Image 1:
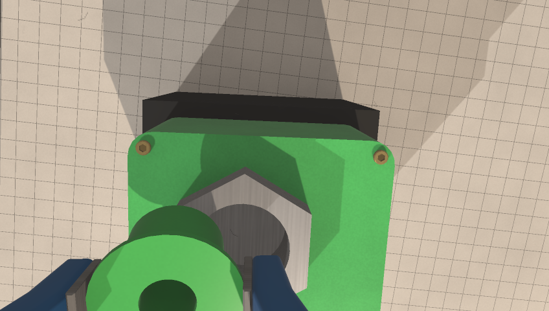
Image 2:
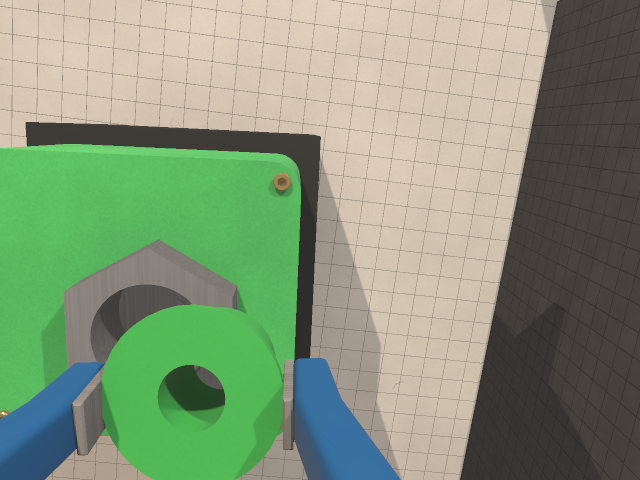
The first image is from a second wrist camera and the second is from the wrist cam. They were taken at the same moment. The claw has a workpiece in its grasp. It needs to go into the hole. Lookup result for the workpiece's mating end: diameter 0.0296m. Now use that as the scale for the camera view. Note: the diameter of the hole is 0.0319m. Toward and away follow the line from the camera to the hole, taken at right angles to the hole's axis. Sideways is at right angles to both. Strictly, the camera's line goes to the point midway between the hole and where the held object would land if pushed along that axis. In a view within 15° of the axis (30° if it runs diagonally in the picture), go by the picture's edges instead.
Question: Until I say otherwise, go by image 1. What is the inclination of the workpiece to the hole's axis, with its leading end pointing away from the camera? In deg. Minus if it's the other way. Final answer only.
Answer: -7

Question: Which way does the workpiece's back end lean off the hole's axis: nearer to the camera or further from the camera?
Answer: Further

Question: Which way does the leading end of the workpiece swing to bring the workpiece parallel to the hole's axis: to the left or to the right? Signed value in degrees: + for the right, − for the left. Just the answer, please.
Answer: 7

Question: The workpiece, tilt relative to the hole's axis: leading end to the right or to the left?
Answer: Left
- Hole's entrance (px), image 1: (241, 250)
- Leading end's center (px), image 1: (176, 248)
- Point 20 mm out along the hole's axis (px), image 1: (239, 277)
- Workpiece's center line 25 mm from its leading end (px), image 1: (168, 298)
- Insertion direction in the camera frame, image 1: [-0.04, -0.19, 0.98]
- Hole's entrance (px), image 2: (149, 340)
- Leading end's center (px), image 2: (220, 362)
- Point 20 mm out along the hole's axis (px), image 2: (126, 373)
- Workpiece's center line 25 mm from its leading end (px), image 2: (194, 395)
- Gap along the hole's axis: 7 mm
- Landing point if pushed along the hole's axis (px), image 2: (224, 351)
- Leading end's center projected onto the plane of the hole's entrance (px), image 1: (179, 240)
